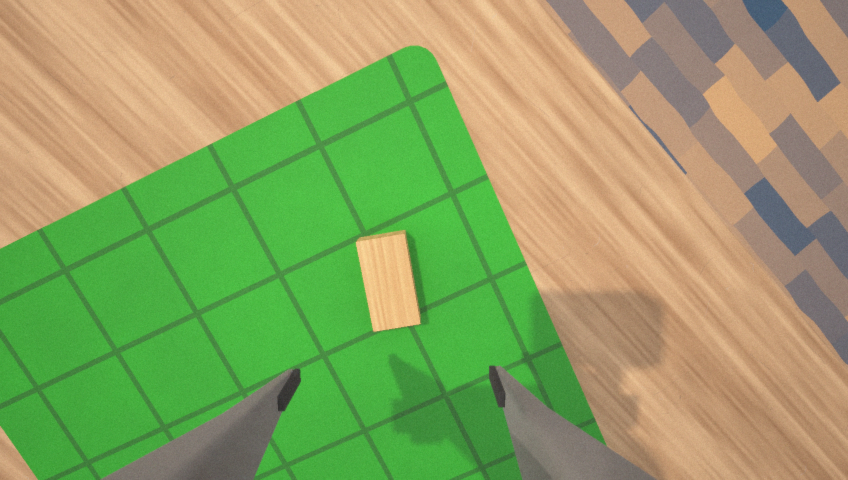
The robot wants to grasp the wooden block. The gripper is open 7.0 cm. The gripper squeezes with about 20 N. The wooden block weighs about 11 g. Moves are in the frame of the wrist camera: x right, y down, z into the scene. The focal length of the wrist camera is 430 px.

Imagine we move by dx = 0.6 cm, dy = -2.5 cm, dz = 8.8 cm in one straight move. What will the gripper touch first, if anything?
The table

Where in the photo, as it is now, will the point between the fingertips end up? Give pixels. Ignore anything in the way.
(416, 282)
